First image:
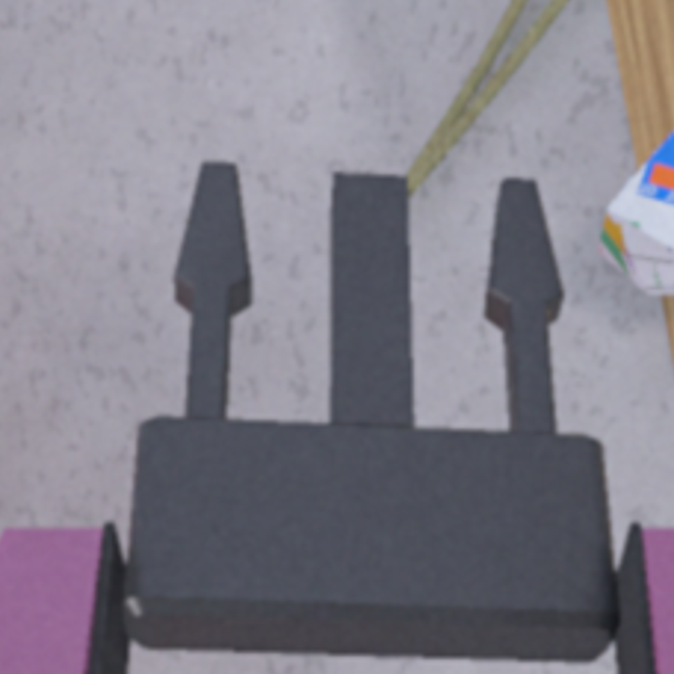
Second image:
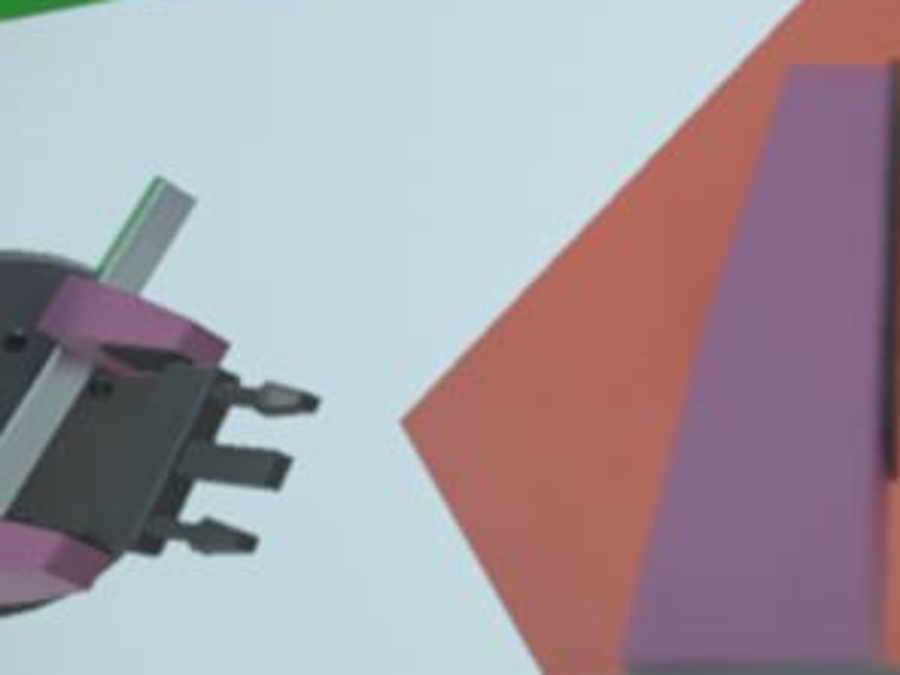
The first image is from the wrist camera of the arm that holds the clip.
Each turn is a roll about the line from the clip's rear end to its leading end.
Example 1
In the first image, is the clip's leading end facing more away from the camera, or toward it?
away

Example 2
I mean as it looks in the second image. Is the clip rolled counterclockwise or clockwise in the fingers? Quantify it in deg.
counterclockwise, 4.6°

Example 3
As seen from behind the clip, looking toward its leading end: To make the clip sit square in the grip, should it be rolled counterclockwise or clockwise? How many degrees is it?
counterclockwise, 4.6°
